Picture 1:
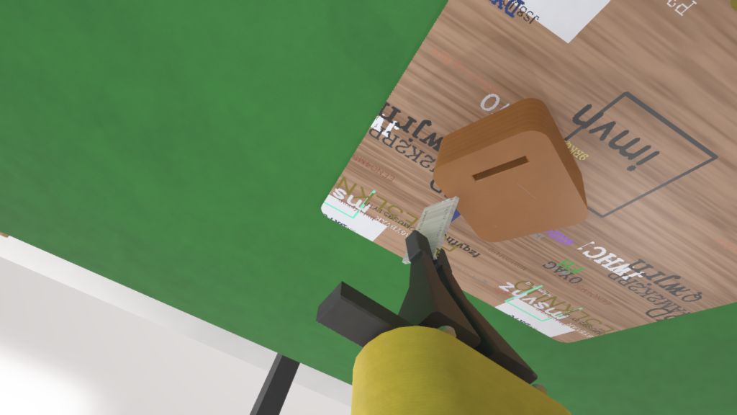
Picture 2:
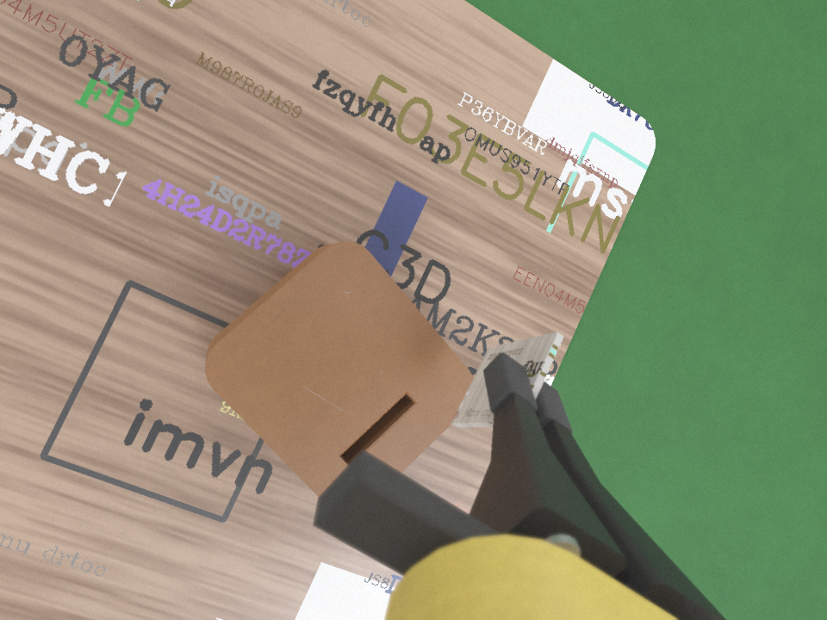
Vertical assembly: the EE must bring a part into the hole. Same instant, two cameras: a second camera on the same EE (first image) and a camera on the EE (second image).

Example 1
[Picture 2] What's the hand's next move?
Tilt the part's tail end 8° left and 13° down in the image, pivoting on its leading end. Twist it 14° clockwise, as seen from its tail end. Move the part 23 mm left and 14 mm down in the image. Then slide it straight in.
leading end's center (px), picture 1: (441, 203)
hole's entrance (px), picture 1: (499, 169)
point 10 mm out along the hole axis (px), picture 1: (498, 184)
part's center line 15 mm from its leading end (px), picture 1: (430, 228)
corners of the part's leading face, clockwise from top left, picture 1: (424, 207), (456, 195), (459, 198), (427, 209)
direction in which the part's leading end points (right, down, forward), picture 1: [0.41, -0.81, 0.42]
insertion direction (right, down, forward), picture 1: [0.28, -0.72, 0.64]
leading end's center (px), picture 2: (472, 386)
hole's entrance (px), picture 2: (378, 429)
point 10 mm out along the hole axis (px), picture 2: (386, 438)
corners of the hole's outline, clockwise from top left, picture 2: (340, 457), (406, 393), (415, 403), (349, 466)
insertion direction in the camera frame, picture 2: [-0.28, -0.06, 0.96]
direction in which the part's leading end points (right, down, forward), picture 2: [-0.41, 0.17, 0.90]
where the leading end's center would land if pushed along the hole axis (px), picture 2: (453, 377)
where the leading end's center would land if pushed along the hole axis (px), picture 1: (445, 181)
